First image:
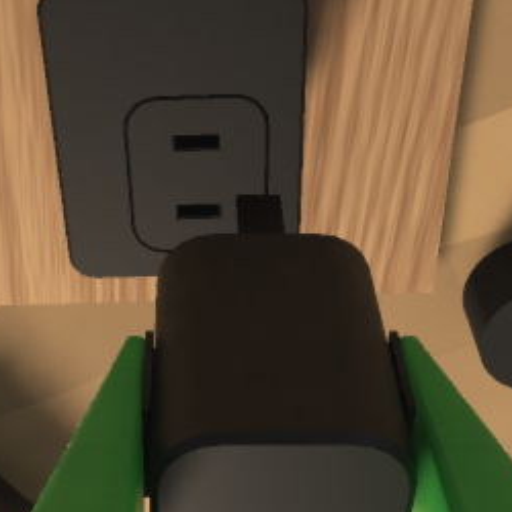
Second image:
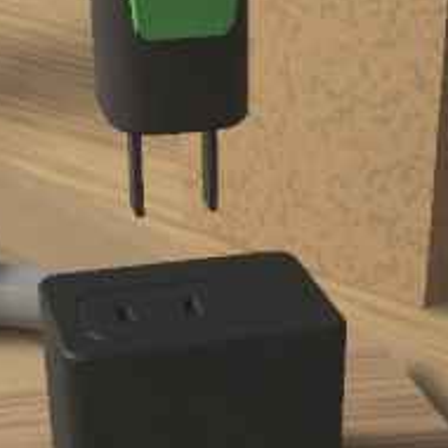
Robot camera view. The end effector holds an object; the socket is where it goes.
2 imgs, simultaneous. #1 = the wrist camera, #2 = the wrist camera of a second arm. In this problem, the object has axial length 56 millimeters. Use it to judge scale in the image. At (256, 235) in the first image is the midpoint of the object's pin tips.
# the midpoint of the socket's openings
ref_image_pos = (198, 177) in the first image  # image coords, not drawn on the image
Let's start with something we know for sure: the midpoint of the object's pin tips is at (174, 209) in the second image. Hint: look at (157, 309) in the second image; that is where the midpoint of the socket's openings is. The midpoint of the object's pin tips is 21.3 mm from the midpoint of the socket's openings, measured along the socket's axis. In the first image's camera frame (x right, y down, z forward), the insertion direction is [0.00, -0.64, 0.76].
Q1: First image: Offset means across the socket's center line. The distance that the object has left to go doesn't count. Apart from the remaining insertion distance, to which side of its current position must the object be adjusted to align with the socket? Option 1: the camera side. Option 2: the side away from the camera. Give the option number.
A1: 2
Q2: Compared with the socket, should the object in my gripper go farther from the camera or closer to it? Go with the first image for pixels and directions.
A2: It should go farther from the camera.
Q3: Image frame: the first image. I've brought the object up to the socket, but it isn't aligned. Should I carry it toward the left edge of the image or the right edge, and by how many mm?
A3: The left edge, 8 mm
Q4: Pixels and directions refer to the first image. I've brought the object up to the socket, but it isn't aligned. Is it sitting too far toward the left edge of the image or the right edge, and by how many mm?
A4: The right edge, 8 mm
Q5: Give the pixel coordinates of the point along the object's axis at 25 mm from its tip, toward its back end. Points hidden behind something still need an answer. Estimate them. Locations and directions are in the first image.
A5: (265, 340)
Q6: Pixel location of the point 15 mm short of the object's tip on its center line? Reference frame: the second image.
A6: (171, 120)
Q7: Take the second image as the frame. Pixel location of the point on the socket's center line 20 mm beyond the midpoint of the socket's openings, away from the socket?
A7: (153, 202)
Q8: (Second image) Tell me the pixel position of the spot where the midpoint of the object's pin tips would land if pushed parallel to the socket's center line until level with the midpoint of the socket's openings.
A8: (177, 325)
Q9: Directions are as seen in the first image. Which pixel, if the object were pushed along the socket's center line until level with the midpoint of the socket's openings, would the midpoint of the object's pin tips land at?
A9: (249, 165)
